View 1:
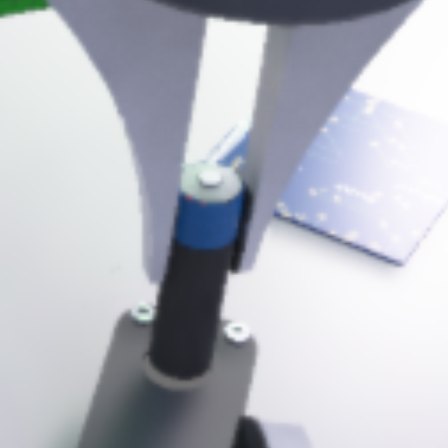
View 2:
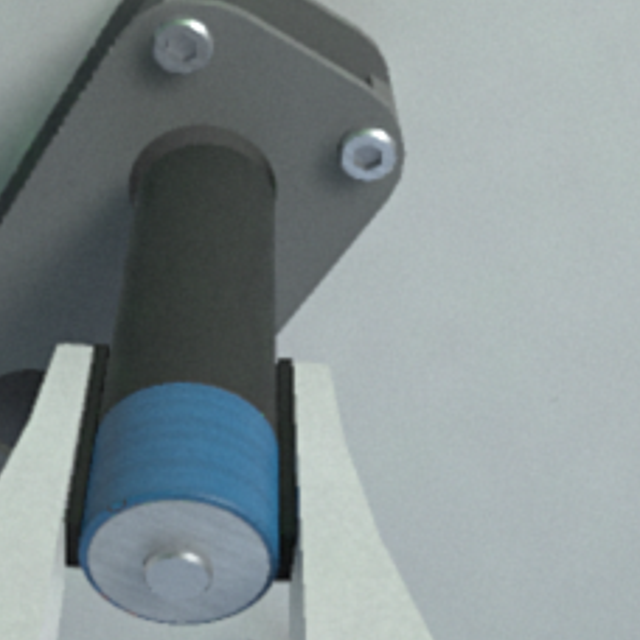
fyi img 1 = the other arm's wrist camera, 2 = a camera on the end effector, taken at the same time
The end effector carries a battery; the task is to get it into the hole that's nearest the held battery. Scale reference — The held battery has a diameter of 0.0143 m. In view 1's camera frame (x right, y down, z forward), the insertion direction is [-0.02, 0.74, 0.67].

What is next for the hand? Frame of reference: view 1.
It's lined up and straight, so slide it straight in.
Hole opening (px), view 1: [176, 365]
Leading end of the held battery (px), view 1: [180, 358]
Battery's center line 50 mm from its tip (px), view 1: [209, 182]
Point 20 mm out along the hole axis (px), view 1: [187, 299]
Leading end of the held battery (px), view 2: [205, 202]
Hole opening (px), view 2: [202, 190]
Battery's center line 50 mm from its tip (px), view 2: [178, 565]
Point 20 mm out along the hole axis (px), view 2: [193, 300]
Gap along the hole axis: 2.1 mm
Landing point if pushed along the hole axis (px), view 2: [206, 192]
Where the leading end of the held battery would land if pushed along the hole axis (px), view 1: [178, 365]
